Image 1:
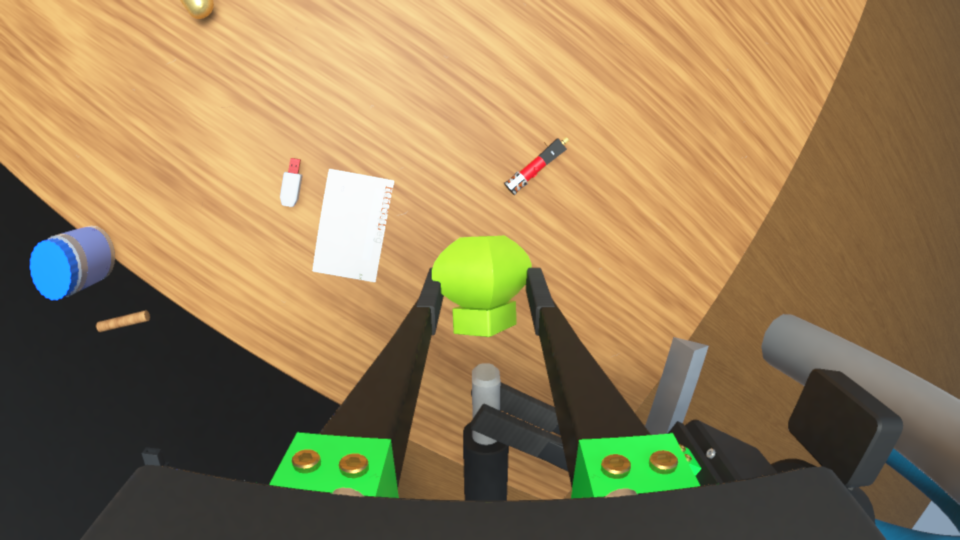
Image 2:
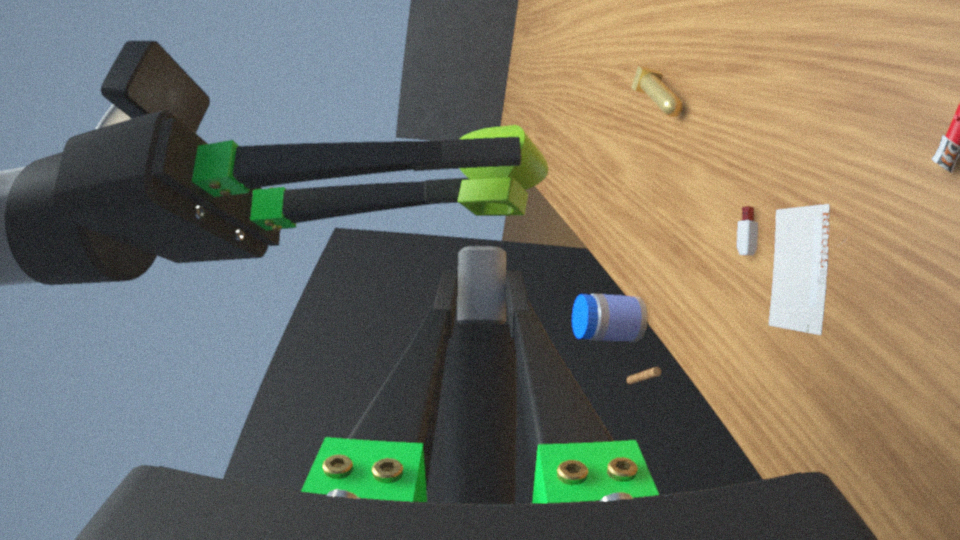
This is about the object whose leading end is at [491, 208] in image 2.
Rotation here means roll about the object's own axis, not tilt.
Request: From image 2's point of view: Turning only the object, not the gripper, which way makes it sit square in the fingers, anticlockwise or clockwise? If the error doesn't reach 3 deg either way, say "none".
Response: Clockwise

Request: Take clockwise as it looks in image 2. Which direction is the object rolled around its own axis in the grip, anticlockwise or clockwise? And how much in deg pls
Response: Anticlockwise, 28 deg
